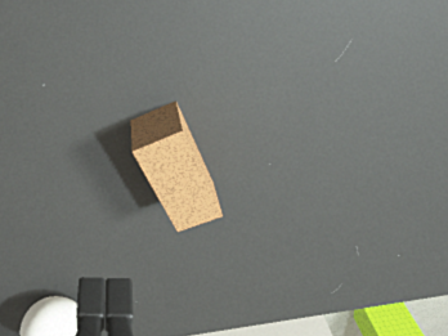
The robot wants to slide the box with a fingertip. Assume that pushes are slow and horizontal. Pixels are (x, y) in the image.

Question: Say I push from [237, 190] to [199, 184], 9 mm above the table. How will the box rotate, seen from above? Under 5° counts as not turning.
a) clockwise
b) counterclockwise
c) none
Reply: a
